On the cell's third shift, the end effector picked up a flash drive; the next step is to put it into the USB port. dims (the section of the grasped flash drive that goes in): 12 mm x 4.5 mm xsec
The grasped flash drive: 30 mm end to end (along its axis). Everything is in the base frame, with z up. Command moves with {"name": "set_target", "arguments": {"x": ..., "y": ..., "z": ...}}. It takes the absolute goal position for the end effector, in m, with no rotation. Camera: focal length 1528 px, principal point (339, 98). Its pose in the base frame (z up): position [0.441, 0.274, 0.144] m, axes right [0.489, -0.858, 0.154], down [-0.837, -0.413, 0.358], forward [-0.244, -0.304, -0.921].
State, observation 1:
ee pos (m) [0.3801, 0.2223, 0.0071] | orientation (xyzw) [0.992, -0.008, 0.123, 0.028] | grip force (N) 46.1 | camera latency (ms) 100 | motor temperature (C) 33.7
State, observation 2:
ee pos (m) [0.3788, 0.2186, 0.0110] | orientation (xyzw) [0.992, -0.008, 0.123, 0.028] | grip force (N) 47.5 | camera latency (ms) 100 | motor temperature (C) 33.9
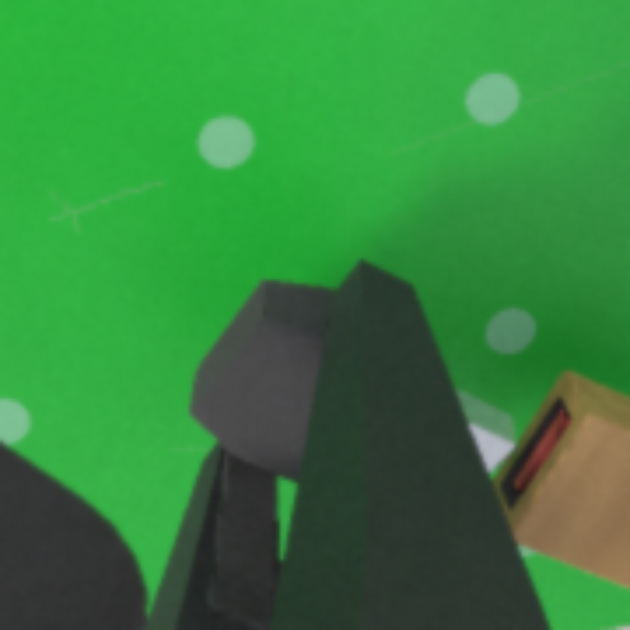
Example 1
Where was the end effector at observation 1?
[0.3801, 0.2223, 0.0071]

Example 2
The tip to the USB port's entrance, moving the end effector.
{"name": "set_target", "arguments": {"x": 0.3825, "y": 0.2142, "z": 0.0110}}

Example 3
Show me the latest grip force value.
47.5 N
